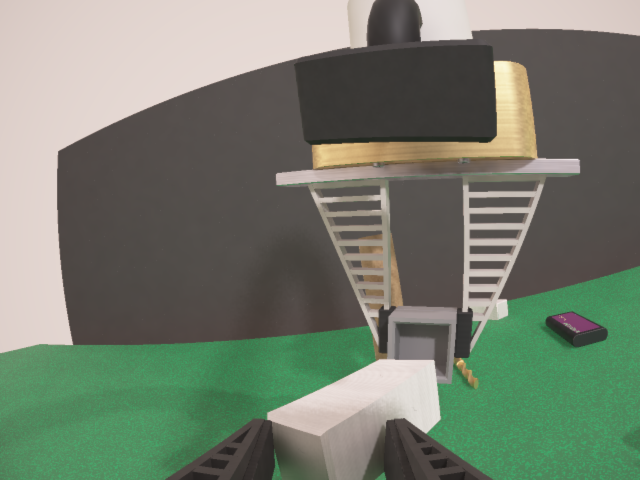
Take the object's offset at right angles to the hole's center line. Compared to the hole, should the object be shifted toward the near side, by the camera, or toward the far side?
Toward the near side, 5.2 mm.
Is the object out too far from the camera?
Yes
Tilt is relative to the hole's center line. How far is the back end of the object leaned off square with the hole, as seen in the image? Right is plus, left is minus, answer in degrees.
-20.3°
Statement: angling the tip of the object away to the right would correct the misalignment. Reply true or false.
false
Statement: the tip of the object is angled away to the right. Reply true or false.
true
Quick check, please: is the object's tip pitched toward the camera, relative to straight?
Yes
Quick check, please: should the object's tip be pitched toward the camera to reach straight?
No
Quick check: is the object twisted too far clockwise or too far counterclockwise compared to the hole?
counterclockwise
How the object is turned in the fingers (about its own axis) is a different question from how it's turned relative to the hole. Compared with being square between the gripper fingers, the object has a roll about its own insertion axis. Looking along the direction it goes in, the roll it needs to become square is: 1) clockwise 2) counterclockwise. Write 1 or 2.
1
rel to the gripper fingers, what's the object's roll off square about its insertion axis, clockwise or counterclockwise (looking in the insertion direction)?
counterclockwise
